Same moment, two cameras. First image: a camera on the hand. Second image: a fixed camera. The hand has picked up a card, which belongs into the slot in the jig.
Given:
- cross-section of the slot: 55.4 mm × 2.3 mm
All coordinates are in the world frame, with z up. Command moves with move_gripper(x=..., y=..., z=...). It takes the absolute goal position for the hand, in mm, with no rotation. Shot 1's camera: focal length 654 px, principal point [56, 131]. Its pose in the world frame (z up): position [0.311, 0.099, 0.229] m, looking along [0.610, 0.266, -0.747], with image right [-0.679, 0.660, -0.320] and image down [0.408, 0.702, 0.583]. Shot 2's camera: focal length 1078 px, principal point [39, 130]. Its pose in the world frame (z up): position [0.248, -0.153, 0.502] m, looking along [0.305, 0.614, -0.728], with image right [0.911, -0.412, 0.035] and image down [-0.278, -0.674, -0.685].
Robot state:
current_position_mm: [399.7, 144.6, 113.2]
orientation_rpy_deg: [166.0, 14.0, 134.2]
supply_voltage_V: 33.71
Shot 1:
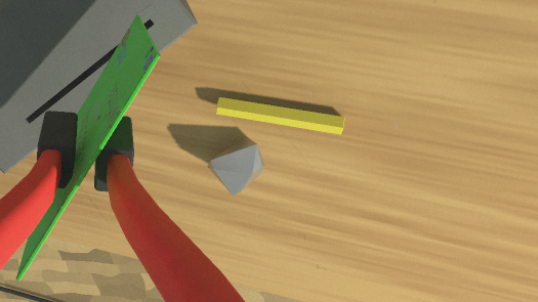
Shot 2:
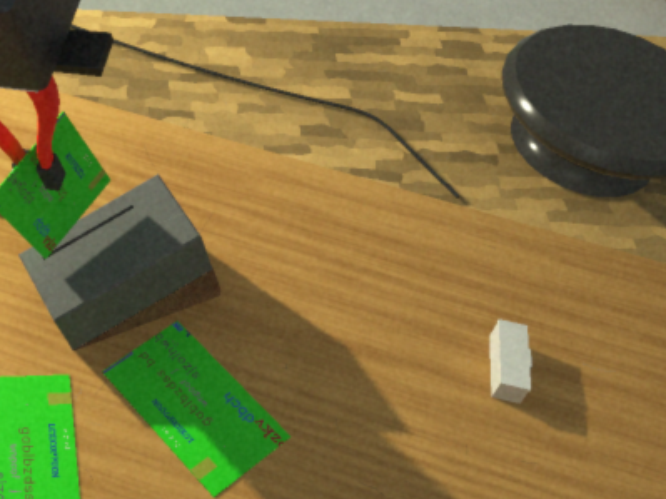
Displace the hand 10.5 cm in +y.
move_gripper(x=399.7, y=249.6, z=113.2)

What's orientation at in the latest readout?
[166.0, 14.0, 134.2]
